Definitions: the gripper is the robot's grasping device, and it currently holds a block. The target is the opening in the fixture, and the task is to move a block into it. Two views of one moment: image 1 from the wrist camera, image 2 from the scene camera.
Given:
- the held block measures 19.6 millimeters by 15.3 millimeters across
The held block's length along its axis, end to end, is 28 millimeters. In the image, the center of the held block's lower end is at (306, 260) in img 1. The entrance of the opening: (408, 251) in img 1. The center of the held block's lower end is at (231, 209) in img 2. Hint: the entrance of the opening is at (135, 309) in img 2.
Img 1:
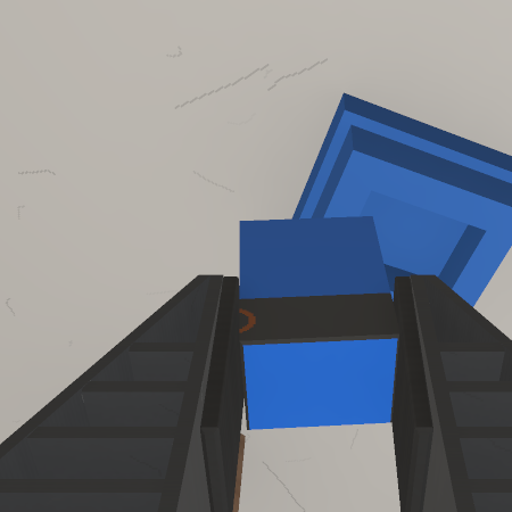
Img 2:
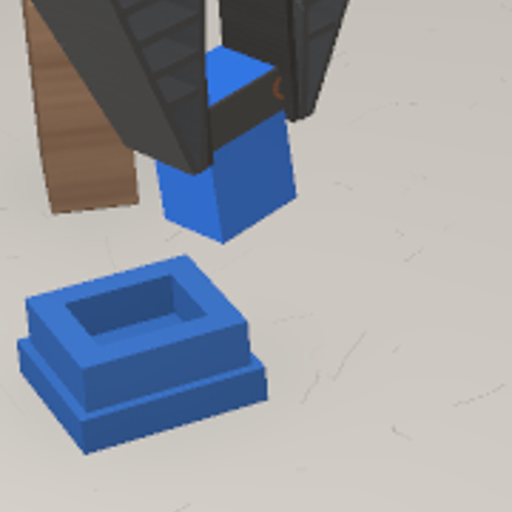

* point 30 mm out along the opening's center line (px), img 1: (425, 360)
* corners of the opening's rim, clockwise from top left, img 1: (371, 190), (486, 230), (441, 307), (332, 272)
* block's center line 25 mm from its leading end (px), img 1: (318, 368)
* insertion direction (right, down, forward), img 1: [0.00, -0.65, 0.76]
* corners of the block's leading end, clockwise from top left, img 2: (165, 221), (239, 175), (297, 198), (223, 246)
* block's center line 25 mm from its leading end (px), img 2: (213, 94)
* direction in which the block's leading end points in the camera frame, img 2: [0.04, 0.81, 0.58]
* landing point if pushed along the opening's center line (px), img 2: (237, 287)
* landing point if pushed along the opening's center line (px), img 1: (307, 205)
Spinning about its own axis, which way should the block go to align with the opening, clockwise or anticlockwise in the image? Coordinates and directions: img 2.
It should go clockwise.
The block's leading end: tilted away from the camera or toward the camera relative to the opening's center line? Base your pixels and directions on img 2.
away
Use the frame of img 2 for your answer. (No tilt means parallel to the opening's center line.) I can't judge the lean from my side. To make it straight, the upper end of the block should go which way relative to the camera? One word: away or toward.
away
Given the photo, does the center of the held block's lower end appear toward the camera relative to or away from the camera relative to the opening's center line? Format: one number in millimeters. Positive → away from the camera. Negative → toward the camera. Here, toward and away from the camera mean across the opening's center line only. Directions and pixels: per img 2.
4.9
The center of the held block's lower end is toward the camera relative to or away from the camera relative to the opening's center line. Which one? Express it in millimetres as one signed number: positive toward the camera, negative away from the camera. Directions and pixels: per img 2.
-4.9
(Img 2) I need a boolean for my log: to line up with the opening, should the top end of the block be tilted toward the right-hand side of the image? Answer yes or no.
yes
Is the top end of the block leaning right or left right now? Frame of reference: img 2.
Left
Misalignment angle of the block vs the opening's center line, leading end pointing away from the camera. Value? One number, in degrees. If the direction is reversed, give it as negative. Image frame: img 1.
-1
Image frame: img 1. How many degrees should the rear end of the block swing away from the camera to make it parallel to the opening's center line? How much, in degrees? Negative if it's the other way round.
-1
